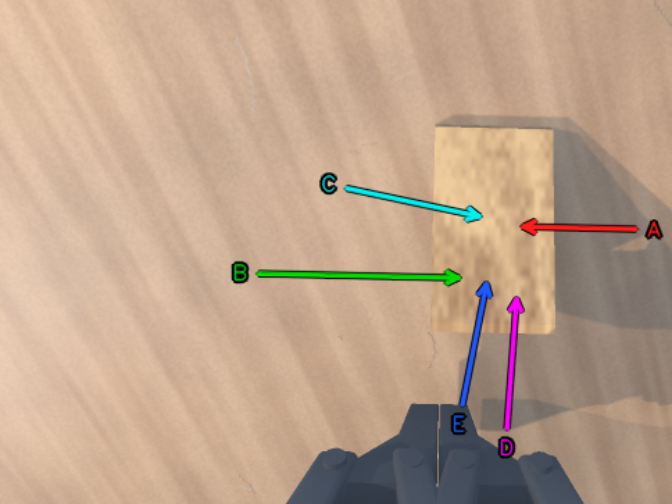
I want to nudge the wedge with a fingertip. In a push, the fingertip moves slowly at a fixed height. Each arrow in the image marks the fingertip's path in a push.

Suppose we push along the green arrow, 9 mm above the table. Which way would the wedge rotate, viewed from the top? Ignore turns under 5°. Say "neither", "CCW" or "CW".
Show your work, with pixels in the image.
The push goes from (258, 273) to (458, 277).
In the image, it goes mostly right.
The center of mass is at (490, 240).
The push's line passes below the center of mass.
Pushing right, below the center of mass, turns it counterclockwise.
Answer: CCW
